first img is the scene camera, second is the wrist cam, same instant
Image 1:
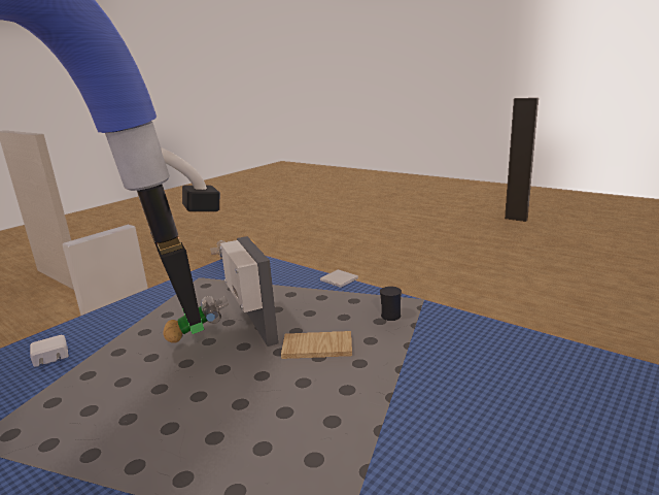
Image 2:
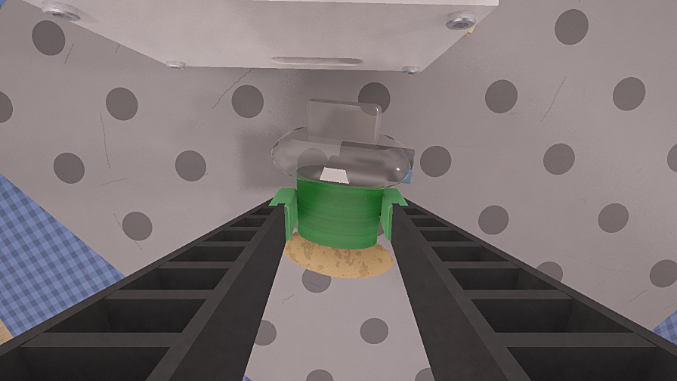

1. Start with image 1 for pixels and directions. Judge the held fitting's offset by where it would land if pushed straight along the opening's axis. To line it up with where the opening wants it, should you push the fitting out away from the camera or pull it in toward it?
Push out

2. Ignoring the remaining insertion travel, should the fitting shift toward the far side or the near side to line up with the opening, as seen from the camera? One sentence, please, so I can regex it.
It should shift toward the far side.

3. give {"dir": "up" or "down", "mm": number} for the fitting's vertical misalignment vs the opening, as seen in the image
{"dir": "down", "mm": 9}

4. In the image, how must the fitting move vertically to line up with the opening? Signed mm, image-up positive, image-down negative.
+9 mm

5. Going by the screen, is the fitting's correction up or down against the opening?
The correction is up on the screen.

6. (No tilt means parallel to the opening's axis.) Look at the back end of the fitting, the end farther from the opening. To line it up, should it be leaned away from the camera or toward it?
Toward it

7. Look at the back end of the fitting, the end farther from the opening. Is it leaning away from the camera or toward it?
Away

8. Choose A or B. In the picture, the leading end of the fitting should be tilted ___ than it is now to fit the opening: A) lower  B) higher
A

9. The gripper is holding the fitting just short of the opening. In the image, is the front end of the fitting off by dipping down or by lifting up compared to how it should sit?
up
